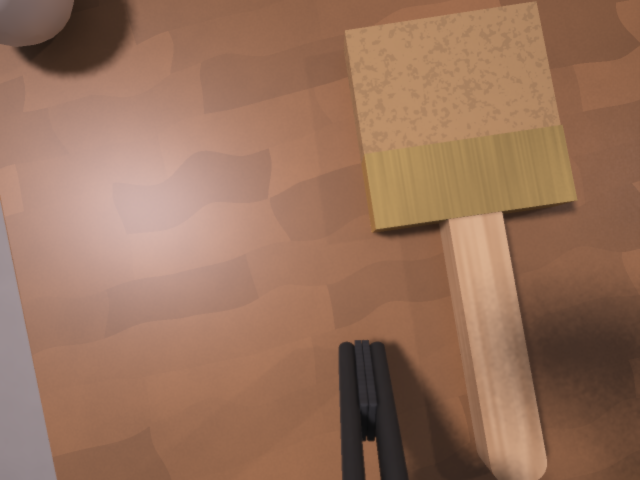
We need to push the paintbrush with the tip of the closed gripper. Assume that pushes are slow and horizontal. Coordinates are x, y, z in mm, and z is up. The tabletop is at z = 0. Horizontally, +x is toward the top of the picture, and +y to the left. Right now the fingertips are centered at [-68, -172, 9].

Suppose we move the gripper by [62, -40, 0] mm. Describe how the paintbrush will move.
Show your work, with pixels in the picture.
The push goes from [361, 356] to [475, 174].
In the picture, it goes mostly up.
The center of mass is at [463, 187].
The push's line passes through the center of mass.
Pushing up, through the center of mass, slides it with almost no turn.
Answer: It slides along with almost no turn.
